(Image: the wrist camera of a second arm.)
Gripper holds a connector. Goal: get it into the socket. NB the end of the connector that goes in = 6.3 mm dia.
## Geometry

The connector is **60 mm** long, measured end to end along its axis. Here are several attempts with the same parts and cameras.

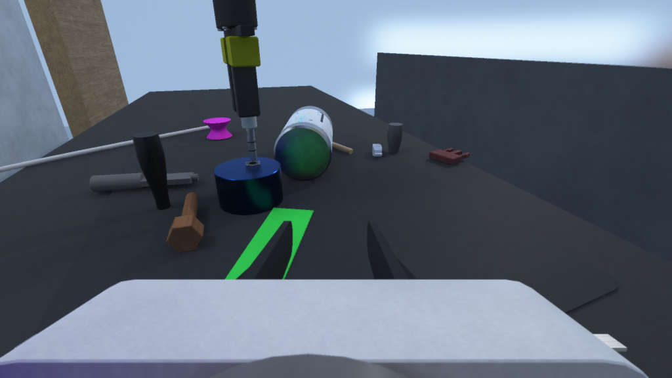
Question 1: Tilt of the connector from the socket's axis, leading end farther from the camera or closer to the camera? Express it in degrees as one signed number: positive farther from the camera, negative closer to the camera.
0
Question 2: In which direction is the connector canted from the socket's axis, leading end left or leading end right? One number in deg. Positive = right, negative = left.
0
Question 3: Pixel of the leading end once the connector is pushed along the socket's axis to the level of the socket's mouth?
(253, 161)
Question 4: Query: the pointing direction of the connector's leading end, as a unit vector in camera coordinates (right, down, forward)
[0.00, 0.91, 0.42]

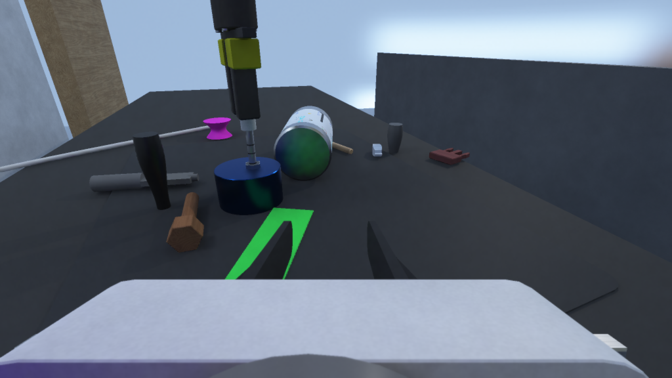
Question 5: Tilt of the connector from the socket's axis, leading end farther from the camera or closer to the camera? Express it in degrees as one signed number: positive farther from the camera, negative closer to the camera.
0
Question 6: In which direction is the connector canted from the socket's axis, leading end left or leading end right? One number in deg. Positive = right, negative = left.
0
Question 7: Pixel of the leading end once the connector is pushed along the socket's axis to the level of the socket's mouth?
(252, 163)
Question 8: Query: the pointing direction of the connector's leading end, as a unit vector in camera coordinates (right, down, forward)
[0.00, 0.91, 0.42]

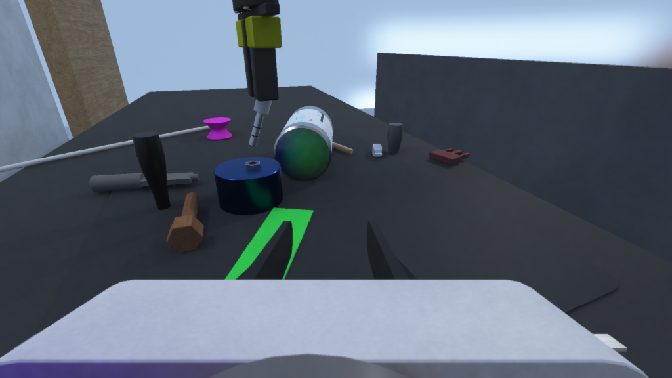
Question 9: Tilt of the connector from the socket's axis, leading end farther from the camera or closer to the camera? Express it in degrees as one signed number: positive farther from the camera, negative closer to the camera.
-2
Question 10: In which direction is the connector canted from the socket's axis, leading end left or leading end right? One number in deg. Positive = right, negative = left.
-20
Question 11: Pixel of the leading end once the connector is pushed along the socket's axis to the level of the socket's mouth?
(254, 163)
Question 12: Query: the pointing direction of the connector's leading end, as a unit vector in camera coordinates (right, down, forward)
[-0.32, 0.90, 0.28]

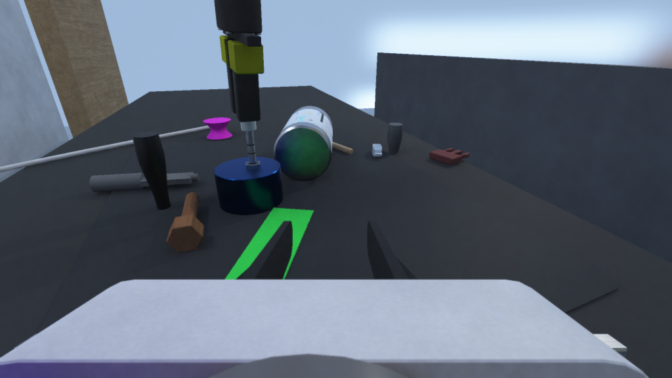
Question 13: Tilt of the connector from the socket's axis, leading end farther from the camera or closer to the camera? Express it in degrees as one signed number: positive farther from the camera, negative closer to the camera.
0
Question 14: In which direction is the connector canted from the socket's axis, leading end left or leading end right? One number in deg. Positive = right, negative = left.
0
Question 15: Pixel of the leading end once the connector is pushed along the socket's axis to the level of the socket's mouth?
(252, 163)
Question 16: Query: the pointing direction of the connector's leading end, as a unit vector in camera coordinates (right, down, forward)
[0.00, 0.91, 0.42]

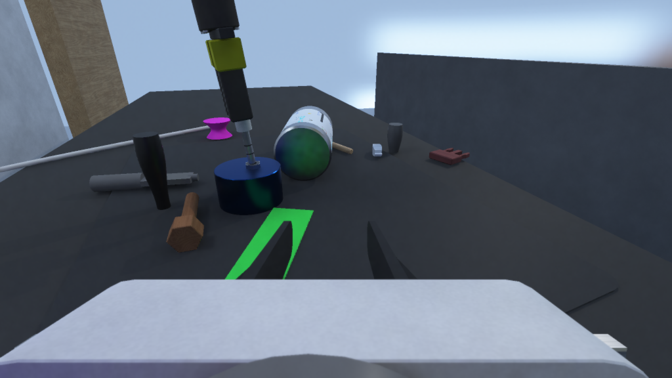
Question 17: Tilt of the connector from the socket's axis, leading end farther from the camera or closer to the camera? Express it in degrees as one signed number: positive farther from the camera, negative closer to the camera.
1
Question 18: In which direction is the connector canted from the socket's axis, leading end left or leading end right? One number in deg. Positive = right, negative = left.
6
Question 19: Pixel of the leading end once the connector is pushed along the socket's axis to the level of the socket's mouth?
(252, 164)
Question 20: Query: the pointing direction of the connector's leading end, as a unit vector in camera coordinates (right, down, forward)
[0.09, 0.88, 0.46]

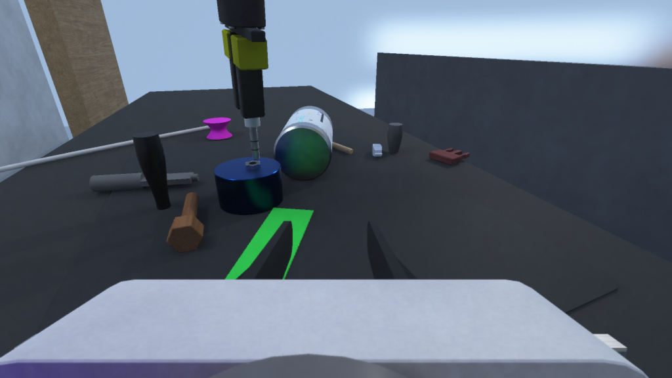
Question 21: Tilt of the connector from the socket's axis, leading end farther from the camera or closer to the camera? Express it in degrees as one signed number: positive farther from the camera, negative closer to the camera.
3
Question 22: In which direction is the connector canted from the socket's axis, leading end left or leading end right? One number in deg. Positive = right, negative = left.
0
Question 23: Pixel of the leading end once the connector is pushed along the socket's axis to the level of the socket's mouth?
(256, 163)
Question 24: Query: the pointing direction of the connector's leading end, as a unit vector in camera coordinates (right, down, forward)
[-0.02, 0.89, 0.46]

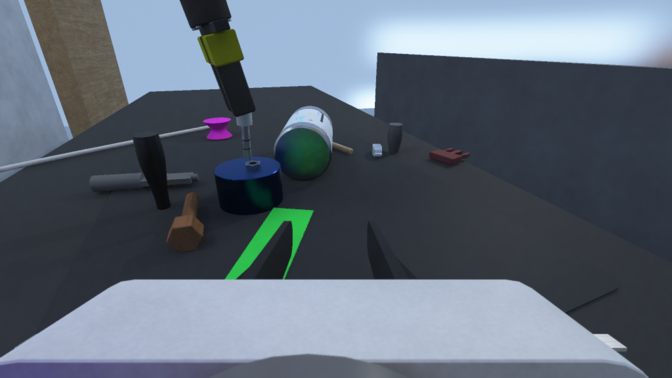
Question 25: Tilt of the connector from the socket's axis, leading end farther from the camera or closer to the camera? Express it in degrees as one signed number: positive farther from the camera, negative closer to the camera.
2
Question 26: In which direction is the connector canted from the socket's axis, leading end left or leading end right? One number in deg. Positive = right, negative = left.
-1
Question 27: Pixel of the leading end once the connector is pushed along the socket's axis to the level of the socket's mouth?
(248, 164)
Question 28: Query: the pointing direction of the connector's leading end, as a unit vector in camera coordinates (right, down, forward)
[-0.03, 0.90, 0.44]

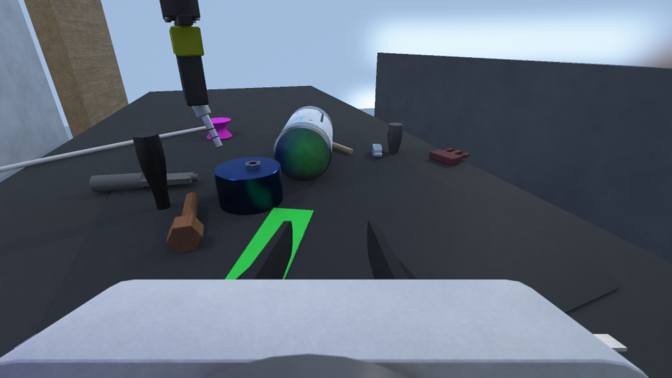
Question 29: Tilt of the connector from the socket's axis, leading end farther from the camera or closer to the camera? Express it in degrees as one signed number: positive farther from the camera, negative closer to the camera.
-15
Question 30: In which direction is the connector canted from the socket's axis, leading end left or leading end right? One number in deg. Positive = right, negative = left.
17
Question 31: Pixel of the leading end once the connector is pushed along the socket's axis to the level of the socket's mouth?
(221, 159)
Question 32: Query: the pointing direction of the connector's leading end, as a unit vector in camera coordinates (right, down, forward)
[0.35, 0.90, 0.26]
